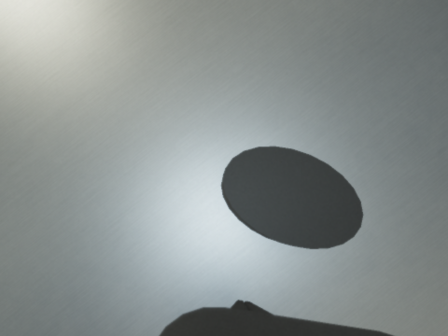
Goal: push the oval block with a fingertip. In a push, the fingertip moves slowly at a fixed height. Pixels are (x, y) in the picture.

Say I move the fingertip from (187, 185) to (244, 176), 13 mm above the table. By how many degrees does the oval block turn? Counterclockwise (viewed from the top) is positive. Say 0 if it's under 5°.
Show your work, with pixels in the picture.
In the picture, it goes mostly right.
The center of mass is at (287, 199).
The push's line passes above the center of mass.
Pushing right, above the center of mass, turns it clockwise.
Answer: -11
